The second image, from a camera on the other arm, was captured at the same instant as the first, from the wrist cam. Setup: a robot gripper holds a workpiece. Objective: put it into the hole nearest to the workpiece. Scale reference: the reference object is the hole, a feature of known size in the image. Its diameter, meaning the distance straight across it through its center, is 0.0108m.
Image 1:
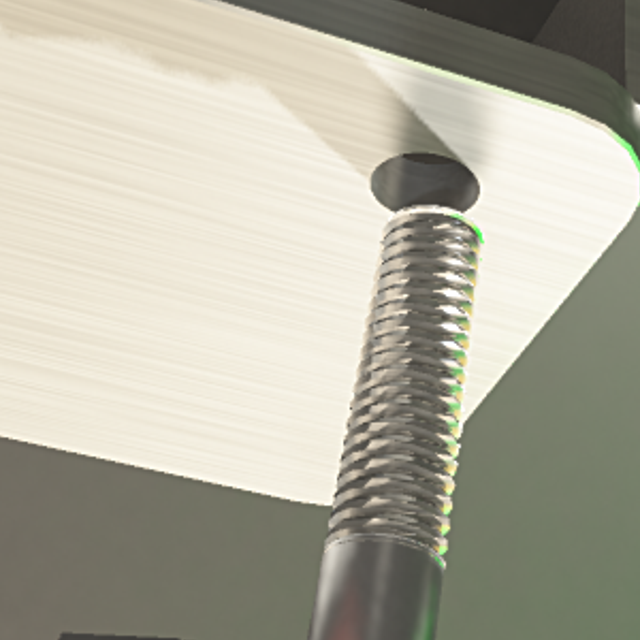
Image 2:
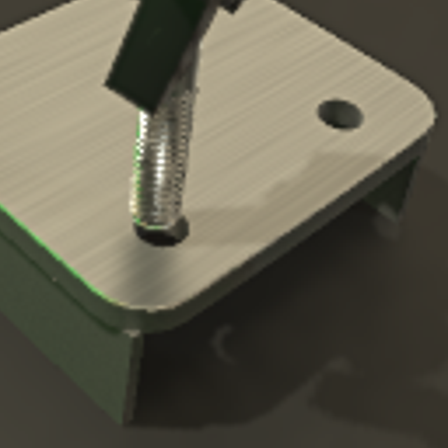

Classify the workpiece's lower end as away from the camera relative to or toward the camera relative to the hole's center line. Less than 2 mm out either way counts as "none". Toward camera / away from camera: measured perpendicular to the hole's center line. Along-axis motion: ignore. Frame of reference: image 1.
none
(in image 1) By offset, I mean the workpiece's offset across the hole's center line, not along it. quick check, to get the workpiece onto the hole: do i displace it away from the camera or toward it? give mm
toward the camera, 1 mm
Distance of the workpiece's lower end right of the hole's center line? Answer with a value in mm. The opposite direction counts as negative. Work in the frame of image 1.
+1
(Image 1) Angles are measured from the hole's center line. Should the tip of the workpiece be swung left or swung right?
It should be swung left.
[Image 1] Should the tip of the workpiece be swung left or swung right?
It should be swung left.
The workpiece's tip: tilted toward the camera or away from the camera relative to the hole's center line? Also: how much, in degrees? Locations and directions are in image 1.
toward, 1°
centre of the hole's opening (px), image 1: [424, 187]
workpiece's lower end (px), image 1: [434, 232]
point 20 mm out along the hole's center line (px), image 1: [402, 376]
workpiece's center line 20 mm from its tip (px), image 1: [403, 432]
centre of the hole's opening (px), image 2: [161, 227]
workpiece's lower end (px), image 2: [154, 213]
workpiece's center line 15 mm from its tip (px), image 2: [161, 151]
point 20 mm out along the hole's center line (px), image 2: [171, 149]
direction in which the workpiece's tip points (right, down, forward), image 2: [-0.03, 0.81, 0.58]
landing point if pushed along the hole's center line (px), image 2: [152, 229]
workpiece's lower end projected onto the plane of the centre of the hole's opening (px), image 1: [438, 195]
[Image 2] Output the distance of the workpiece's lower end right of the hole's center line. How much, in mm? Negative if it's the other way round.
-2
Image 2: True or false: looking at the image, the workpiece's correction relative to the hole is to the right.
True
